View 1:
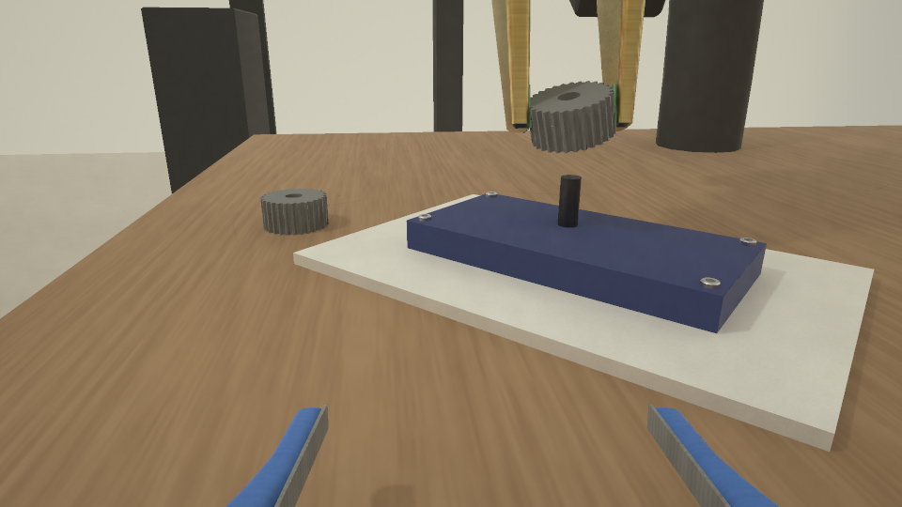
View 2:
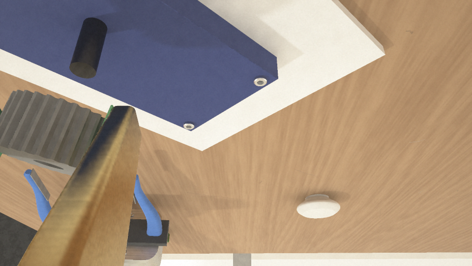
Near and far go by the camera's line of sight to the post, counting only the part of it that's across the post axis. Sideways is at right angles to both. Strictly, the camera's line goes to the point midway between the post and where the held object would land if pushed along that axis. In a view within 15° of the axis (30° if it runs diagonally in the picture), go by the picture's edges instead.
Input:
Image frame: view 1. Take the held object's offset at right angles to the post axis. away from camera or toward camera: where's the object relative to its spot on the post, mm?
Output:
toward camera, 1.3 mm

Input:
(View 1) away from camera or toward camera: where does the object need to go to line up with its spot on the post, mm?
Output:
away from camera, 1.3 mm

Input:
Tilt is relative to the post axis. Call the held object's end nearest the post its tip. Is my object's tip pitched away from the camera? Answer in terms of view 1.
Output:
Yes.

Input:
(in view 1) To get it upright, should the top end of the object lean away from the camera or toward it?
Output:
away

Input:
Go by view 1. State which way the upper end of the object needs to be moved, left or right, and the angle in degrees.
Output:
Right, 10 degrees

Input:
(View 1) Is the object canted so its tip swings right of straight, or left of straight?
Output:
Right

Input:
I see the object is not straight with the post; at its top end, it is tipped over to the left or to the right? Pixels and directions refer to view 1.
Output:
It is tipped to the left.
